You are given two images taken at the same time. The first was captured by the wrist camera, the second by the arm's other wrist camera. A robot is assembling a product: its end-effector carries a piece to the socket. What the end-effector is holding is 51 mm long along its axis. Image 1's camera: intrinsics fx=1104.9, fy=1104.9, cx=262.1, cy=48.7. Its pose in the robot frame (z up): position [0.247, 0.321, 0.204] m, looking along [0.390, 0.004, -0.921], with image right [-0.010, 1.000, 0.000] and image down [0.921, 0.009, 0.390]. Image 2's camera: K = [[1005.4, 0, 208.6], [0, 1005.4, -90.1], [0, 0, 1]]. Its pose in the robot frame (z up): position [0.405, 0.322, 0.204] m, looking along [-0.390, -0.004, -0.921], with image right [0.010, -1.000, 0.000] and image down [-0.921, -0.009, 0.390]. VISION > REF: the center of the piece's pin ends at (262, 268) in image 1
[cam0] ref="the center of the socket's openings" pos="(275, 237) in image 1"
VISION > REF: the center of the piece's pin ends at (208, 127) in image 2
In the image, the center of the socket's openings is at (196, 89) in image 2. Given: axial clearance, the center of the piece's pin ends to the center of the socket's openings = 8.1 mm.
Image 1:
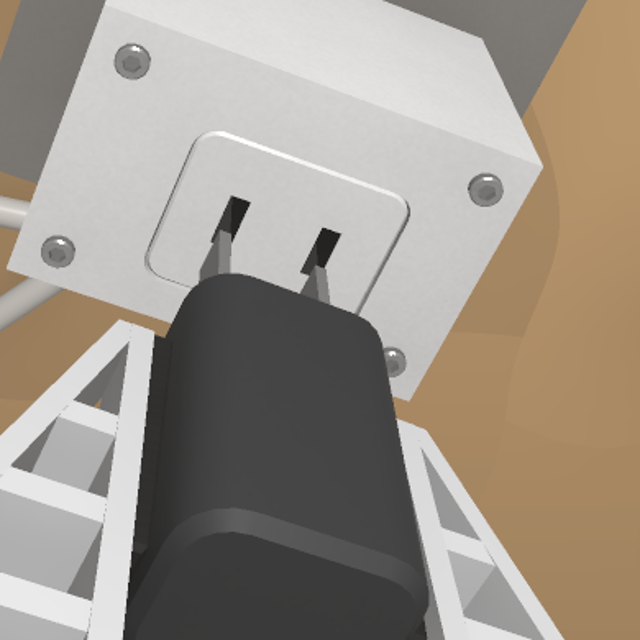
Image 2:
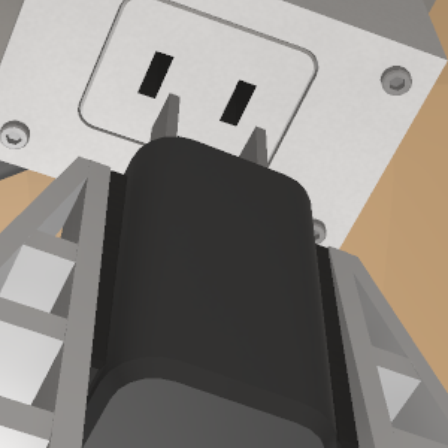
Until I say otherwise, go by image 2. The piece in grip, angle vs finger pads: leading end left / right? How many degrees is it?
right, 1°

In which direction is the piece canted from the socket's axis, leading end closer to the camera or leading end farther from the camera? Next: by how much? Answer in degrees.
0°

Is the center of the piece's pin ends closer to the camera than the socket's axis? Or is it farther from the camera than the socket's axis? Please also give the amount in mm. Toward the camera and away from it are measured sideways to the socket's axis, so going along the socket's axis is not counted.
farther, 0.8 mm

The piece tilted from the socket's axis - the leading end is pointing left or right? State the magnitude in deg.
right, 1°

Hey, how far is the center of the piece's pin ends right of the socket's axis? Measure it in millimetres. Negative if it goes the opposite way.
1.7

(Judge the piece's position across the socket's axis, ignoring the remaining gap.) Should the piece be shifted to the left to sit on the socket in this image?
Yes

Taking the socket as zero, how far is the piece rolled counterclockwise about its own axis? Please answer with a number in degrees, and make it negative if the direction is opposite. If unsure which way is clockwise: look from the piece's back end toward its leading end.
-2

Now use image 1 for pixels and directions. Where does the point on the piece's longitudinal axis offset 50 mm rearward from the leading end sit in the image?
(274, 618)

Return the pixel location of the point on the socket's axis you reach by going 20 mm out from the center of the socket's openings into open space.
(277, 334)

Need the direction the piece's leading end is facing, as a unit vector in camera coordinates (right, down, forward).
[-0.02, -0.39, 0.92]

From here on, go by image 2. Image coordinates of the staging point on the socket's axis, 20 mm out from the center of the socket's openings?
(195, 177)

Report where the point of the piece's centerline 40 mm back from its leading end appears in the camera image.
(201, 365)

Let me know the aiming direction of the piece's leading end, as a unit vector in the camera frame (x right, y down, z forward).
[0.02, -0.39, 0.92]

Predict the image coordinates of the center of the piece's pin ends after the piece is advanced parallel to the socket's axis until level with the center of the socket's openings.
(208, 94)

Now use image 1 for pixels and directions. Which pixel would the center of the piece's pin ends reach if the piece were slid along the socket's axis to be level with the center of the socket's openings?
(262, 232)

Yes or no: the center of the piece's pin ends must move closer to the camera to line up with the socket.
no

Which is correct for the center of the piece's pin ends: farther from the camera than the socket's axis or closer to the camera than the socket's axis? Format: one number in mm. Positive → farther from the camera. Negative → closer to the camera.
-0.9
